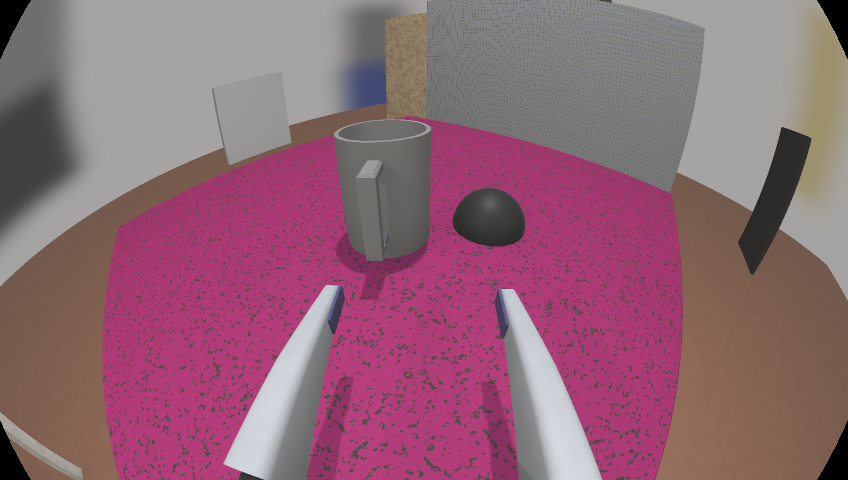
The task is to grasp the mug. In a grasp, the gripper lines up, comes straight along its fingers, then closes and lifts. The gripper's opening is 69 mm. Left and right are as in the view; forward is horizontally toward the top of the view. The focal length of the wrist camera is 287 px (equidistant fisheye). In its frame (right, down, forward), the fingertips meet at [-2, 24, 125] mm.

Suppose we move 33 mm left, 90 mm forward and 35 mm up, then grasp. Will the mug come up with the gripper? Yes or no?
No
